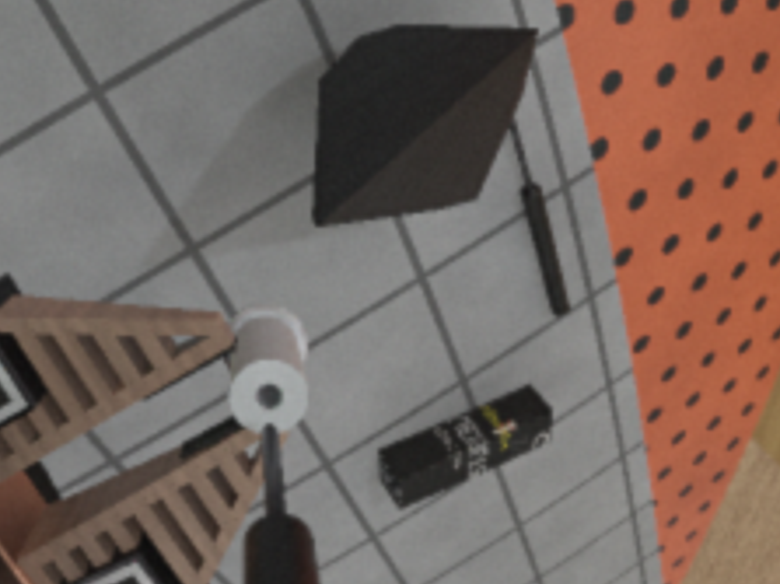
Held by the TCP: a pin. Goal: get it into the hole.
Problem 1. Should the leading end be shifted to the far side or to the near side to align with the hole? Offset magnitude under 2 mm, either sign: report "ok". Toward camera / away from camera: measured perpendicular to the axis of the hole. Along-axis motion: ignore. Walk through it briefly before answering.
Leading end at (269, 423), hole at (269, 397)
Gap along the axis ≈ 2.3 mm
Pushed straight in, it lands at (268, 417)
Its miss has a component of 20.0 px to the far side
Scale that way ≈ 7.45 px/mm
Offset = 20.0 / 7.45 = 2.7 mm
Answer: near side

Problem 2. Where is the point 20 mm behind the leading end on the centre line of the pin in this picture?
(274, 486)

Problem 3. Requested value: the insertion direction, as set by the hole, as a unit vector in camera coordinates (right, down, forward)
[0.00, -0.11, 0.99]

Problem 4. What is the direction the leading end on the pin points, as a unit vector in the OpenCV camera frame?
[0.00, -0.11, 0.99]

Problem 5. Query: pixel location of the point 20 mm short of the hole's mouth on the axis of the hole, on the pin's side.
(273, 454)

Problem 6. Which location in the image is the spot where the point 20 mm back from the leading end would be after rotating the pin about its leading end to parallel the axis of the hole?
(274, 486)
